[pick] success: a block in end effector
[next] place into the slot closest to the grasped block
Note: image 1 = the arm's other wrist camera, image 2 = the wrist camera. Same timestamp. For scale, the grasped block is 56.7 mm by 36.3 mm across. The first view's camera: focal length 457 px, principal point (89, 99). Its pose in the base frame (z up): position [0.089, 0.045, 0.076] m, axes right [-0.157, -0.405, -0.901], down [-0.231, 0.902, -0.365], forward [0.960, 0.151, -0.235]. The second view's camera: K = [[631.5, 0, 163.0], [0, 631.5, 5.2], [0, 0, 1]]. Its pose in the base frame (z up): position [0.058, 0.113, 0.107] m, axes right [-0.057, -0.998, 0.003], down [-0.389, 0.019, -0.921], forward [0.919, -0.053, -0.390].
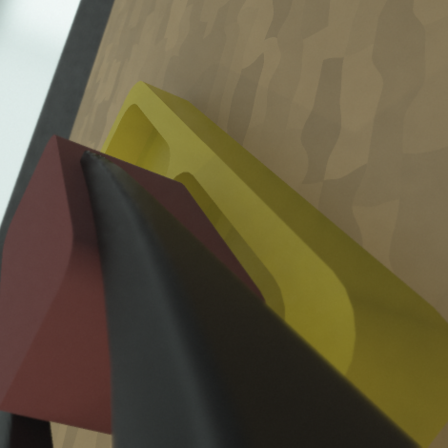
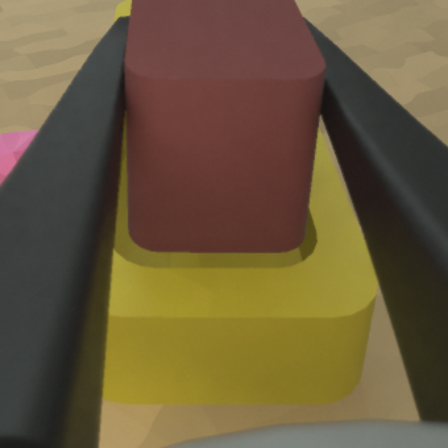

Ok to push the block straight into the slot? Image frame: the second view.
Yes. It's lined up and straight, so slide it straight in.
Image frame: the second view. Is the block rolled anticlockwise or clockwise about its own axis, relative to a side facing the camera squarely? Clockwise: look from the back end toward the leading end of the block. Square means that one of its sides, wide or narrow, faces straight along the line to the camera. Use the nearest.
Anticlockwise
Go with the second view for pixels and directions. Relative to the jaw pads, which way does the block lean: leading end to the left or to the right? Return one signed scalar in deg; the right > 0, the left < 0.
0
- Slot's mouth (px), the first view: (183, 290)
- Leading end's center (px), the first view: (179, 290)
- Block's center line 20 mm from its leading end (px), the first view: (105, 267)
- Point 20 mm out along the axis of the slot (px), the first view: (110, 267)
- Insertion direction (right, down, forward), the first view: [0.90, 0.37, 0.23]
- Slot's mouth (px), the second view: (205, 165)
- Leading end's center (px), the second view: (209, 162)
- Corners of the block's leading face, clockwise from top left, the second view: (137, 99), (267, 100), (311, 253), (126, 252)
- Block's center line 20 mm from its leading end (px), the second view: (212, 89)
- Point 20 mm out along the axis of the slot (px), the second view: (208, 93)
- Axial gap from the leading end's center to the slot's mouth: 2.2 mm
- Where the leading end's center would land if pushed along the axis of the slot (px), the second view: (209, 170)
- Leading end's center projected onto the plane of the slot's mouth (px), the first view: (187, 293)
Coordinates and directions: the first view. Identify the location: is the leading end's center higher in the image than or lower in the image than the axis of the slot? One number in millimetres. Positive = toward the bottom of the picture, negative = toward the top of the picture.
0.4
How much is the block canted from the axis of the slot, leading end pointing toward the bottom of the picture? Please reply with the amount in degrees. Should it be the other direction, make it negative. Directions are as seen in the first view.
0
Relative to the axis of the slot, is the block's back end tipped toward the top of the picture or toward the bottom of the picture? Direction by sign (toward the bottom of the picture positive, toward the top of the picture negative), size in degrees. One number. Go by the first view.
0
